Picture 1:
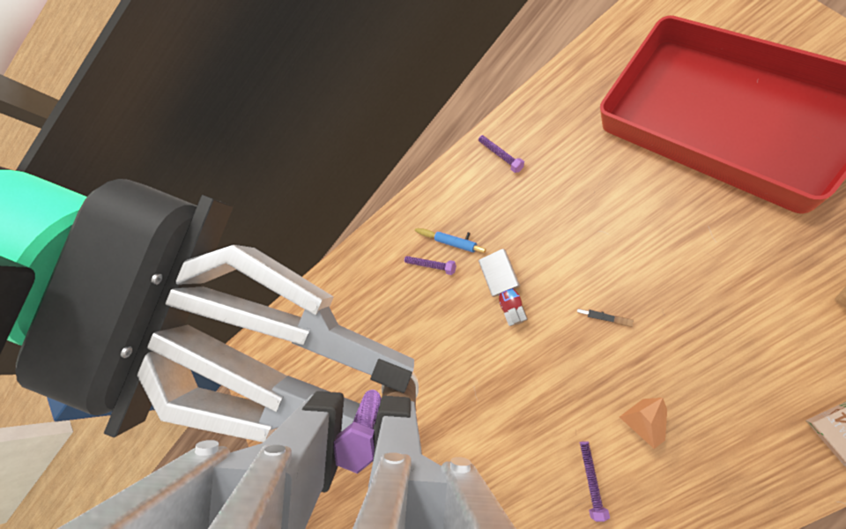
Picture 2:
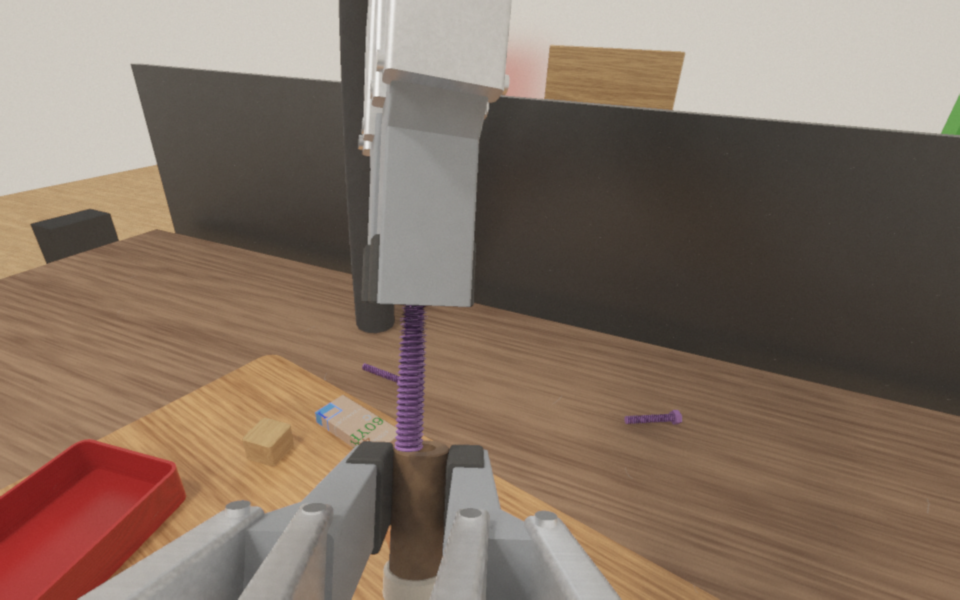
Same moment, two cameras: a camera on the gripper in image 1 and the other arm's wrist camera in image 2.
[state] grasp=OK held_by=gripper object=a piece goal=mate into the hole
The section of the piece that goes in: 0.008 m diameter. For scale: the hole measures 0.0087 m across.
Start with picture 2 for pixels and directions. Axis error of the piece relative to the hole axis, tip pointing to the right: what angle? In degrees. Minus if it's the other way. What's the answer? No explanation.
0
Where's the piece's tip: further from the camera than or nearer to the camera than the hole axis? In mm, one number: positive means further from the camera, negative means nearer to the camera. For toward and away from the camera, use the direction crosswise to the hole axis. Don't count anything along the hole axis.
-12.4
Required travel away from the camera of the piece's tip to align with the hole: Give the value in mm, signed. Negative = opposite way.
12.4
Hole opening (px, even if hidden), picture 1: (397, 411)
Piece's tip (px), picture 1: (372, 398)
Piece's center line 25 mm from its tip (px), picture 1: (365, 417)
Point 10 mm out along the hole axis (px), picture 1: (396, 418)
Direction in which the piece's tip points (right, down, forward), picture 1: [-0.02, 0.02, 1.00]
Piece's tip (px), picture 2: (408, 448)
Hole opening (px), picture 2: (421, 447)
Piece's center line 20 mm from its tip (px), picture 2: (411, 377)
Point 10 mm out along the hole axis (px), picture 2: (423, 415)
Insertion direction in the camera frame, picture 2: [-0.04, 1.00, -0.02]
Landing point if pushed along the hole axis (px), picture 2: (408, 460)
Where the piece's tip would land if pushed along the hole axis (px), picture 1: (373, 395)
